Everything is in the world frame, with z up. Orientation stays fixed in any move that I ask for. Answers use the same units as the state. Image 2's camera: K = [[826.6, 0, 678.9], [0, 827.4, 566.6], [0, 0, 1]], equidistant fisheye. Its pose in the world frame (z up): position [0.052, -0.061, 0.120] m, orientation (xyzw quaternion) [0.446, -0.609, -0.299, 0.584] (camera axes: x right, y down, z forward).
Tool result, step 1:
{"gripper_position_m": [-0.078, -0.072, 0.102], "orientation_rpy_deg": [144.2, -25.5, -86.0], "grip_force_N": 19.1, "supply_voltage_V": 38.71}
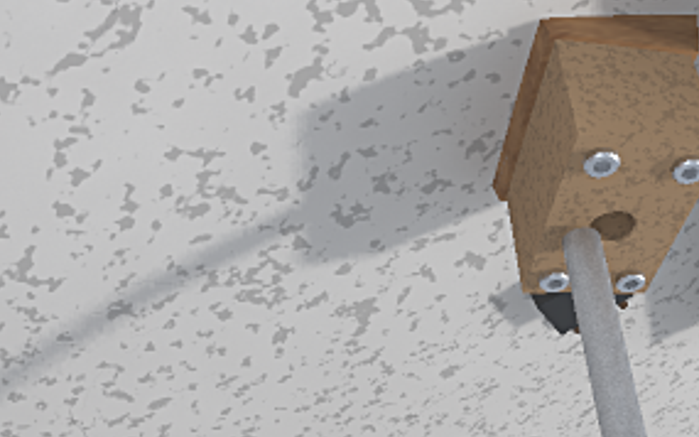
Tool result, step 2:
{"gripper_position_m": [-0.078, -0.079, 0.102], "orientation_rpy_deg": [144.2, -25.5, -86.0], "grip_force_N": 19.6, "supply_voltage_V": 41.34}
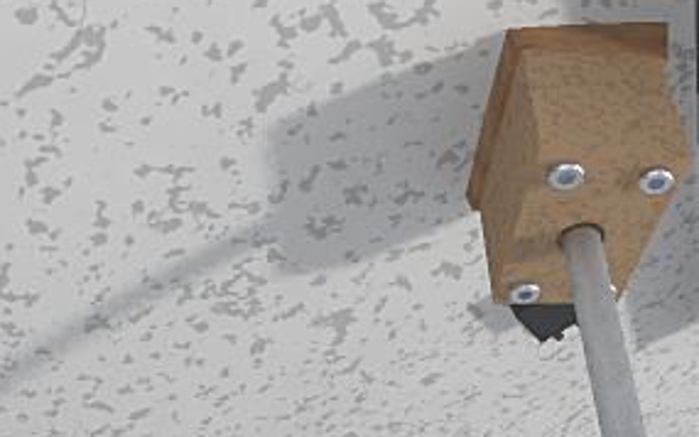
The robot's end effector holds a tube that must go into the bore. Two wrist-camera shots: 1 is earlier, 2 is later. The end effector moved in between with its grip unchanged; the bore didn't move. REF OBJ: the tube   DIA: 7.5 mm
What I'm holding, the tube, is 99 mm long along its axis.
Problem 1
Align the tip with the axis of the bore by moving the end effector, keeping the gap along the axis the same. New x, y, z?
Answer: [-0.078, -0.079, 0.102]
